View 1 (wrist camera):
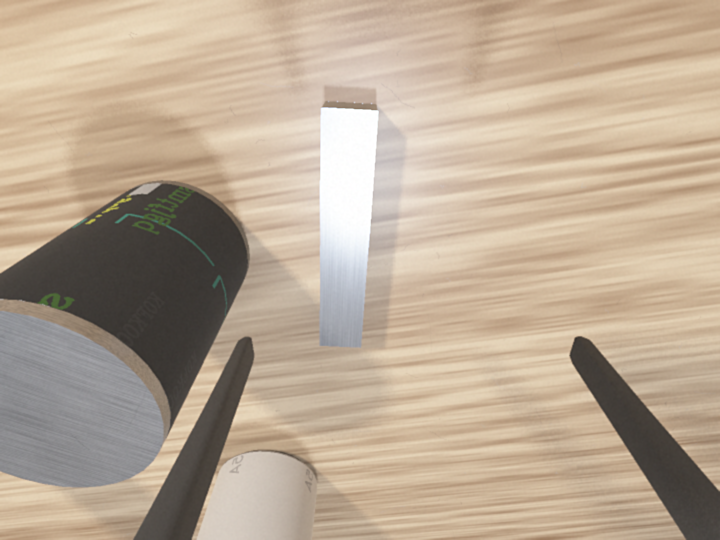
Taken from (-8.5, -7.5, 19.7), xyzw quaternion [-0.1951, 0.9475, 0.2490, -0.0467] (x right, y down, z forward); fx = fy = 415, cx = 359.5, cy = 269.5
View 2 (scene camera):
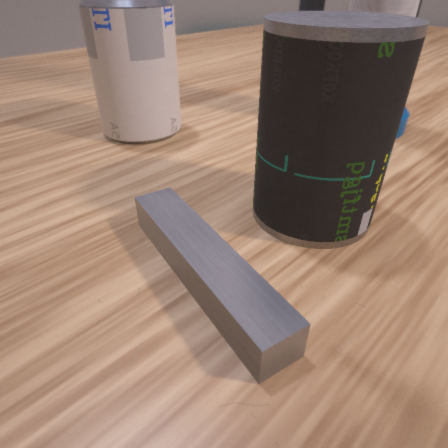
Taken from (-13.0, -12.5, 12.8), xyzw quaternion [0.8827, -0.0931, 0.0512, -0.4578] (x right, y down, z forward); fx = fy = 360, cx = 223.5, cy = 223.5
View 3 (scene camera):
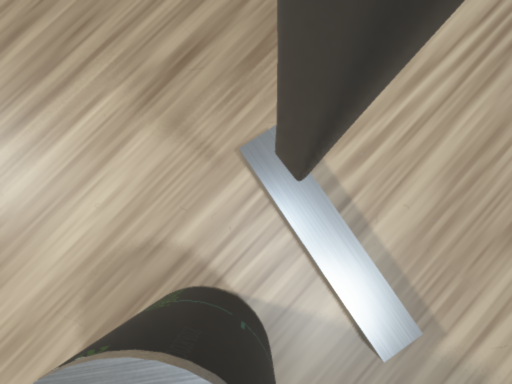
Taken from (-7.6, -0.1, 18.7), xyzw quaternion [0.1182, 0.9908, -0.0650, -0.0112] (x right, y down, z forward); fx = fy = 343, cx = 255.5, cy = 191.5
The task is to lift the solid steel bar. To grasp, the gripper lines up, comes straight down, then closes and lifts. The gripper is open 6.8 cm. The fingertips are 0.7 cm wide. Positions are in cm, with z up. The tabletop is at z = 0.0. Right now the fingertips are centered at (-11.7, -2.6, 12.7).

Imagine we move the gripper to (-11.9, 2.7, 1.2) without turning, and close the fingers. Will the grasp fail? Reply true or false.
false
